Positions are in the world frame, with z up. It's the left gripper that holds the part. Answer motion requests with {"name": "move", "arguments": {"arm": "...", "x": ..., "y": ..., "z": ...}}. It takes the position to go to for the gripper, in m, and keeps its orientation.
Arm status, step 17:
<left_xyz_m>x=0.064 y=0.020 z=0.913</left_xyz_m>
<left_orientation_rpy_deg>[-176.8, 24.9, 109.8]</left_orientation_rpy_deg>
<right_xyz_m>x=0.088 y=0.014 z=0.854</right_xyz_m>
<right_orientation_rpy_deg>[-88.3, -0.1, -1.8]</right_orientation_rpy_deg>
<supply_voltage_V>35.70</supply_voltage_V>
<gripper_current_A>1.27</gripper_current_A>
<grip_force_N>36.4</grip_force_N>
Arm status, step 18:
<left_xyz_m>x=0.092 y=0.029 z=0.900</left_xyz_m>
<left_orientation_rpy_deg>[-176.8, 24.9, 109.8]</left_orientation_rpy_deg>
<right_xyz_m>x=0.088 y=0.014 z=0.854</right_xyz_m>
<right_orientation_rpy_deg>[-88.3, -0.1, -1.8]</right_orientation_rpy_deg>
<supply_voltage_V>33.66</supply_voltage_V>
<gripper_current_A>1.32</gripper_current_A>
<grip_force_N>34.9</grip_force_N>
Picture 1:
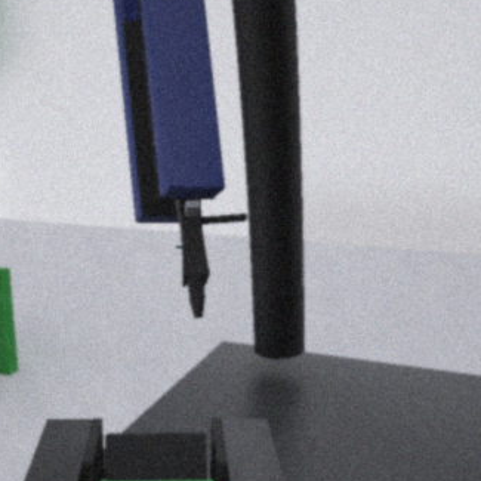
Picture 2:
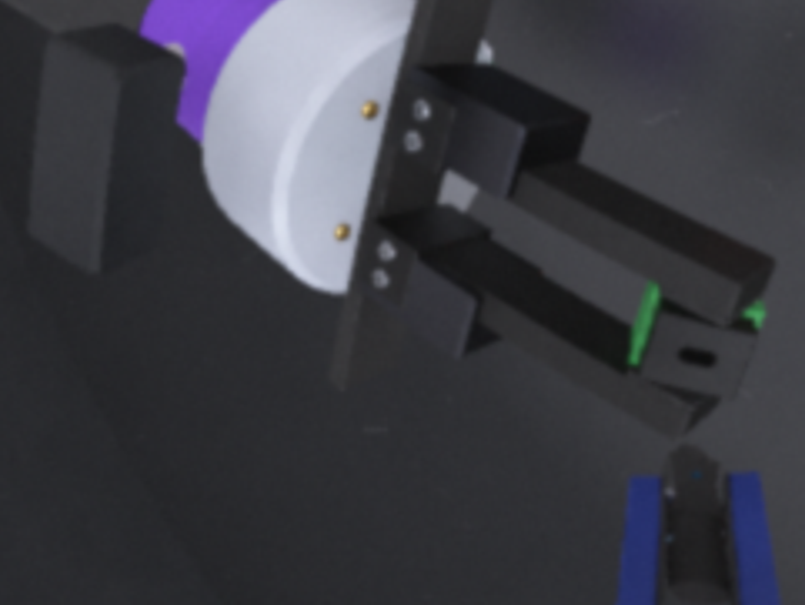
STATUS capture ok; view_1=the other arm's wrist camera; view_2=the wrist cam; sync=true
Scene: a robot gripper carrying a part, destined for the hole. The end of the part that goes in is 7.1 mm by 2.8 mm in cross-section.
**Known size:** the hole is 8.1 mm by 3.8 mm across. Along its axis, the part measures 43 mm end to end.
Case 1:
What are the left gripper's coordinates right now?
x=0.092 y=0.029 z=0.900
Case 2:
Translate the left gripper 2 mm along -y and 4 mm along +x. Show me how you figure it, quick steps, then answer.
Now at x=0.092 y=0.029 z=0.900
Move by x=0.004 y=-0.002 z=0.000
x: 0.092 + 0.004 = 0.096
y: 0.029 - 0.002 = 0.027
z: 0.900 + 0.000 = 0.900
So: {"name": "move", "arguments": {"arm": "left", "x": 0.096, "y": 0.027, "z": 0.900}}
